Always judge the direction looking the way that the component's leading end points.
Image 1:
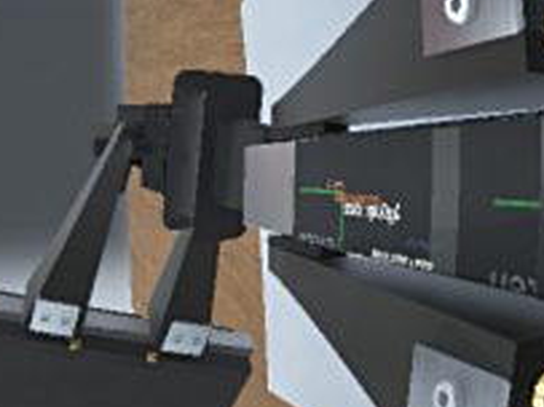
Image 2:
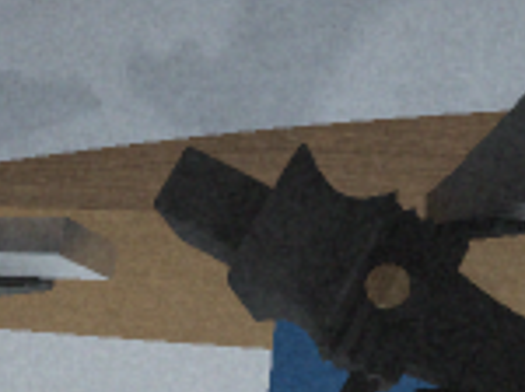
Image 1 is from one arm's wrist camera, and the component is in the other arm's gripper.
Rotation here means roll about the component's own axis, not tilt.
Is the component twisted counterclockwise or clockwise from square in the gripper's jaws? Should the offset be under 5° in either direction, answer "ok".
Clockwise
